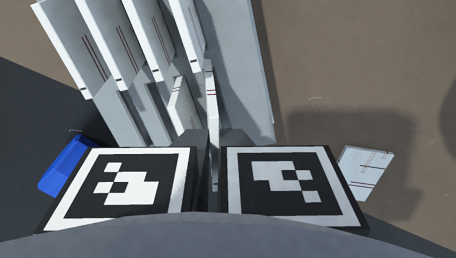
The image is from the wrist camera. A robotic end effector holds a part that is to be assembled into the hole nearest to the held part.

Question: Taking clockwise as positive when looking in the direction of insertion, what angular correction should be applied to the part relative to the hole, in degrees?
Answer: -14°

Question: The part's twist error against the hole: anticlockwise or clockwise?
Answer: The twist error is clockwise.

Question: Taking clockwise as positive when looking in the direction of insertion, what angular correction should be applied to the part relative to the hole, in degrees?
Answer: -14°

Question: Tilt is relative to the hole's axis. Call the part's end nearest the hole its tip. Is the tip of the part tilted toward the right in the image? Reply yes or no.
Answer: no

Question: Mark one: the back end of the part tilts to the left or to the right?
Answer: right

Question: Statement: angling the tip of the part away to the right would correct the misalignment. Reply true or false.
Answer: true

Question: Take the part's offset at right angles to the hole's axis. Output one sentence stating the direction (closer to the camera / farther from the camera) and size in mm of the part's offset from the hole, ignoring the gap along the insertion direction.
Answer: The part is 3.9 mm closer to the camera.

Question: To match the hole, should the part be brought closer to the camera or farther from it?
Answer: Farther

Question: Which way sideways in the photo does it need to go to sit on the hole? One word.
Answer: right

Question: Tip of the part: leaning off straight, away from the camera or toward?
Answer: Toward

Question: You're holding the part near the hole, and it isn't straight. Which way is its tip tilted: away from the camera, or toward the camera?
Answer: toward
